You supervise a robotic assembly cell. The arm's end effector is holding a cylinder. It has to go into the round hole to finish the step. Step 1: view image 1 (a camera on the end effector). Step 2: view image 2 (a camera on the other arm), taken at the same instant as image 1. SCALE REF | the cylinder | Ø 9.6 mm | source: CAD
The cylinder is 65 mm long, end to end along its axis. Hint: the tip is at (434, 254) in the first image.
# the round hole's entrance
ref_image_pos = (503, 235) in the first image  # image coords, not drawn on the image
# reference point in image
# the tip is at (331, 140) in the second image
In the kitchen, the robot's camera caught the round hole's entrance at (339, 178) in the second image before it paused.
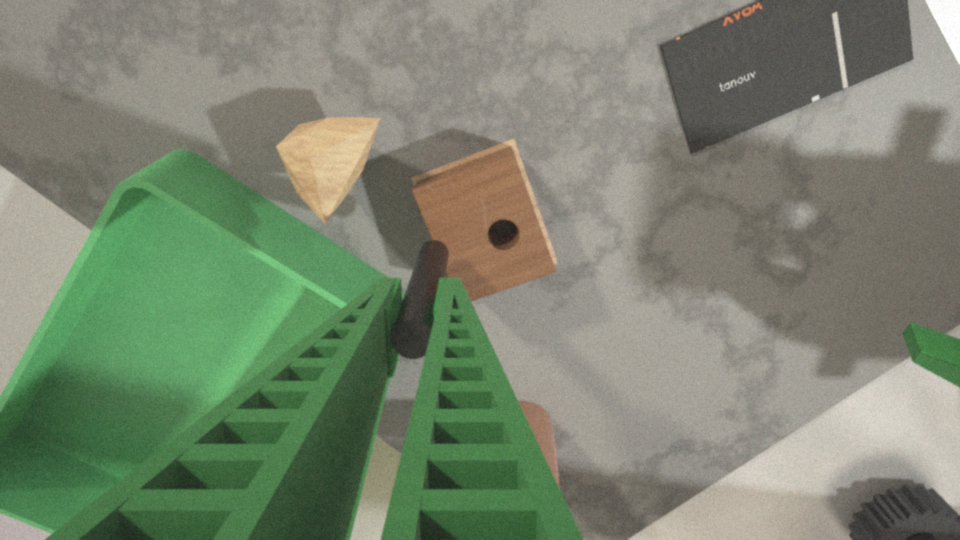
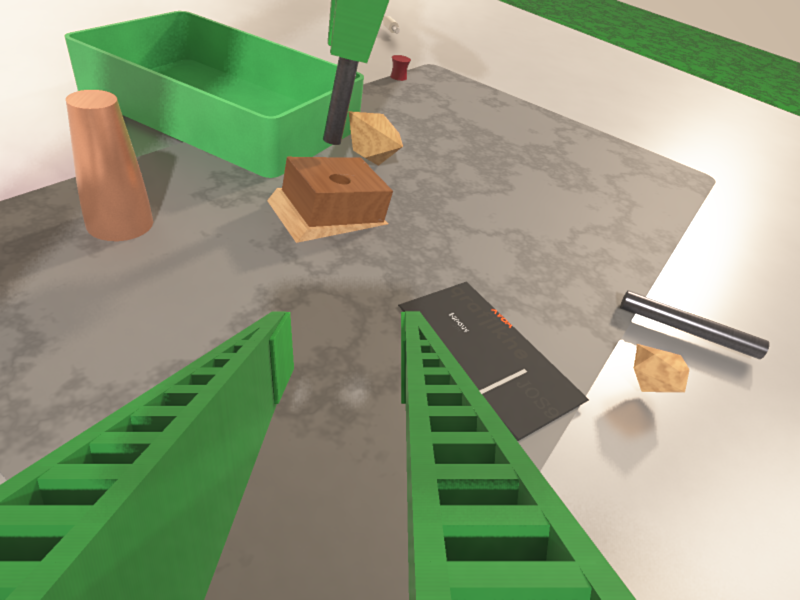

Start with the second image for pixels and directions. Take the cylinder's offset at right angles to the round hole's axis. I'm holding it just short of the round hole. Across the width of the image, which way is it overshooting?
To the left.

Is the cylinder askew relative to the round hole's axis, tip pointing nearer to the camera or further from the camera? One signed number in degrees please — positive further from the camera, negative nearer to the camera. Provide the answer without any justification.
0

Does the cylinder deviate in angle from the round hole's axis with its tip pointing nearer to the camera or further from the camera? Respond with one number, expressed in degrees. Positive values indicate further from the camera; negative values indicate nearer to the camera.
0

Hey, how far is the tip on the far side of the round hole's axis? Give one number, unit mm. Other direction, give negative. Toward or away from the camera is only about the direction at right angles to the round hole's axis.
+21.6

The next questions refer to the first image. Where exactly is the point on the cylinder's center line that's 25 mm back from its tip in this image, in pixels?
(427, 279)

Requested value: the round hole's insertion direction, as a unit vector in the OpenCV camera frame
[0.00, -0.31, 0.95]

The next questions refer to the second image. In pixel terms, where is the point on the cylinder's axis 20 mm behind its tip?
(339, 103)

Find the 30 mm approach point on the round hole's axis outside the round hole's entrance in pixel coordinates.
(352, 121)

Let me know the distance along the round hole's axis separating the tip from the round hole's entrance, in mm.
9.3

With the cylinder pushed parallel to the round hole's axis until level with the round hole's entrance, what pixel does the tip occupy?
(328, 157)

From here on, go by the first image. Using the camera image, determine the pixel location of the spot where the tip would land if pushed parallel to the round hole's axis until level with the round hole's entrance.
(436, 246)

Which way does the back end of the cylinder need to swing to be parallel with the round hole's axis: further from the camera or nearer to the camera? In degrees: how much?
0 degrees
